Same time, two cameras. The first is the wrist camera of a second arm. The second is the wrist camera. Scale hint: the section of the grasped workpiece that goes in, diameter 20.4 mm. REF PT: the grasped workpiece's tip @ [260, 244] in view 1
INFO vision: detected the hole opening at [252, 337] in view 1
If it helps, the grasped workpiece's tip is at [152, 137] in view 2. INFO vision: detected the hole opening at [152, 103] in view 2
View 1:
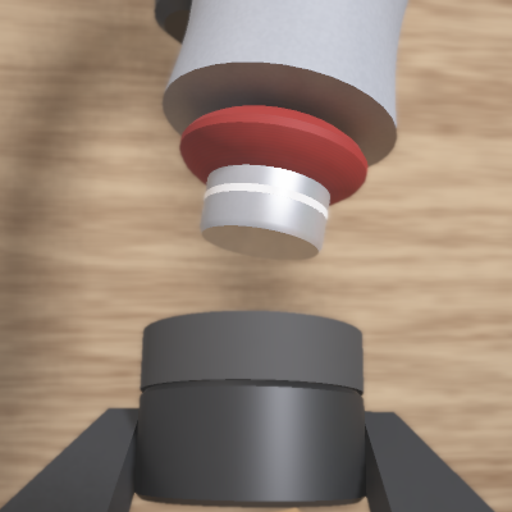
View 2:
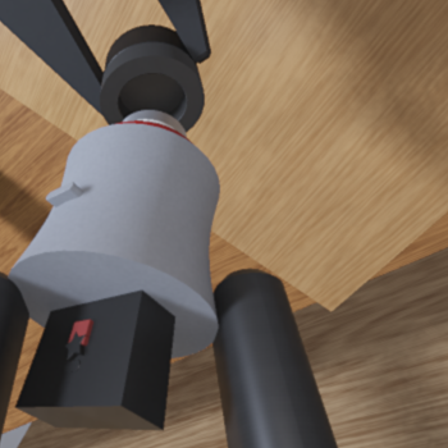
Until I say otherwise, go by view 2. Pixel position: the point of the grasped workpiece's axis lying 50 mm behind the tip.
[111, 304]

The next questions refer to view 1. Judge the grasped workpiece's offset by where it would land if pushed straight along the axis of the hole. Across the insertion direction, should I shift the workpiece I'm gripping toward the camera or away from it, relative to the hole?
I should shift it toward the camera.

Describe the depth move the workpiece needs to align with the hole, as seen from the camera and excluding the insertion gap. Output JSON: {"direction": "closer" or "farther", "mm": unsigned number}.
{"direction": "closer", "mm": 0.8}

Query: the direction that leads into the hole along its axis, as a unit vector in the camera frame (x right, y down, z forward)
[-0.01, 0.98, -0.19]

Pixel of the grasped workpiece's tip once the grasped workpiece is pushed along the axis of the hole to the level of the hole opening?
[258, 338]

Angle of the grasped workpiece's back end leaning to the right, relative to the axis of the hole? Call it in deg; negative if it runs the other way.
8.2

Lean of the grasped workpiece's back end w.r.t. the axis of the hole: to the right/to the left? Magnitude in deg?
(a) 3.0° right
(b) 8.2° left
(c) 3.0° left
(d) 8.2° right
d

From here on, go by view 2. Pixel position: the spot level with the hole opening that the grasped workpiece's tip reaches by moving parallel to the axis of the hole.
[151, 107]

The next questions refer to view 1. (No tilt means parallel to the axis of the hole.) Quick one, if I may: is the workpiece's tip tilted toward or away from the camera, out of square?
Away

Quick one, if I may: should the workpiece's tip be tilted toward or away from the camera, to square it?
Toward

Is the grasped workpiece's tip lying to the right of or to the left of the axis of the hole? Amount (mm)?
right, 0.9 mm

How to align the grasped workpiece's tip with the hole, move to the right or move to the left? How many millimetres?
left, 0.9 mm

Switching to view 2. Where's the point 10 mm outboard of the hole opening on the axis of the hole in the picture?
[153, 122]

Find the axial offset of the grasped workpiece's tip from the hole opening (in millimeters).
15.7 mm

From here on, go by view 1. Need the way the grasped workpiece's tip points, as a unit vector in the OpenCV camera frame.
[-0.16, 0.98, -0.08]

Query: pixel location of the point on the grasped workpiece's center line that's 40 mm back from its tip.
[296, 15]
